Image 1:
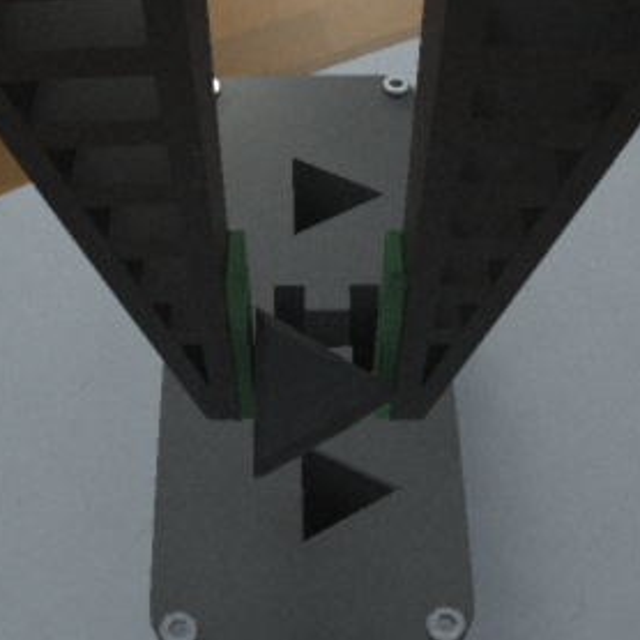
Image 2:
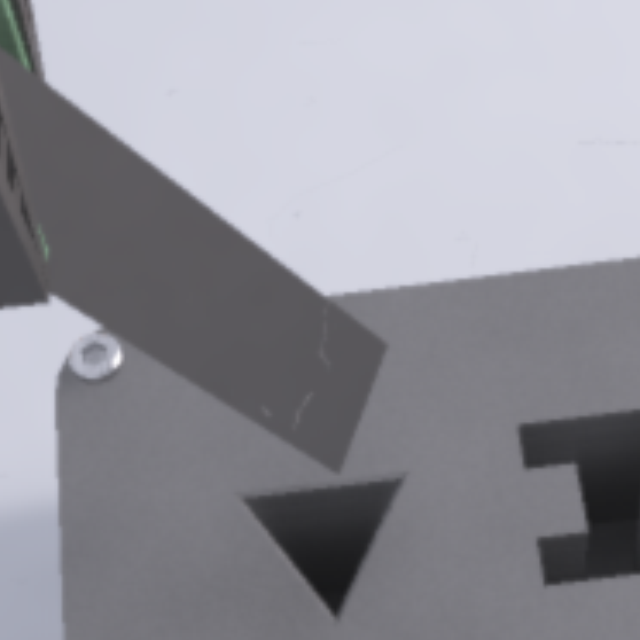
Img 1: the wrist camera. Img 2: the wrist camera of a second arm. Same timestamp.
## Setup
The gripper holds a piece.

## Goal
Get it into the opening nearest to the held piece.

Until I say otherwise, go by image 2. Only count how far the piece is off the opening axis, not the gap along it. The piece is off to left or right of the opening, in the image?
Right
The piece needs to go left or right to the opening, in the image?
Left
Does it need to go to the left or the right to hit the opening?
left
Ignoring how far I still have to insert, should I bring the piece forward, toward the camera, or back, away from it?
I should bring it forward.
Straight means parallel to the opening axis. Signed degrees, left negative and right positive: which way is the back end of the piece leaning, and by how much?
-26°
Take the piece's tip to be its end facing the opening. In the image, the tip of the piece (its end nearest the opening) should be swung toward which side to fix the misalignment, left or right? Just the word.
left
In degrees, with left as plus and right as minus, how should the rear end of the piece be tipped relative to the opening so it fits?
-26°
